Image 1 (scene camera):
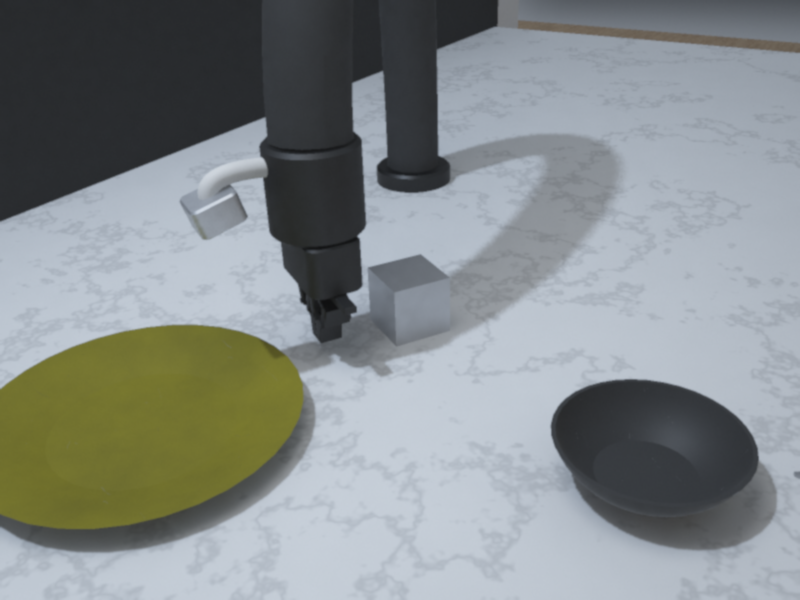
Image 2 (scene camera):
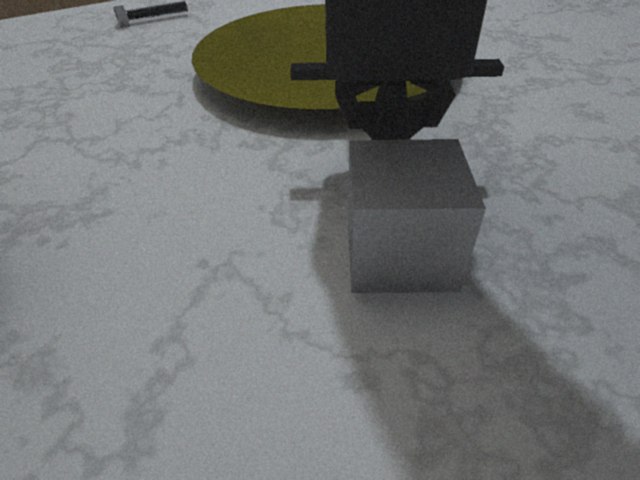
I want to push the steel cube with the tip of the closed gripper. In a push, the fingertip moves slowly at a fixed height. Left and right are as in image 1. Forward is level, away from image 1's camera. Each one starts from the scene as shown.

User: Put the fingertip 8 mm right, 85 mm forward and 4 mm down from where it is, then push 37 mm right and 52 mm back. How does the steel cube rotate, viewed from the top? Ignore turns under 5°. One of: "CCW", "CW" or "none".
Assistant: CCW

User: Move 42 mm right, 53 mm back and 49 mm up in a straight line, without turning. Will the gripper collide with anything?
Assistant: No

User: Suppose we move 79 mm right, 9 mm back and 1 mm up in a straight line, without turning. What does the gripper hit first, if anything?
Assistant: The steel cube

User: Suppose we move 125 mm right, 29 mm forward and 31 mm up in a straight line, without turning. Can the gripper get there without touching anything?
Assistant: No
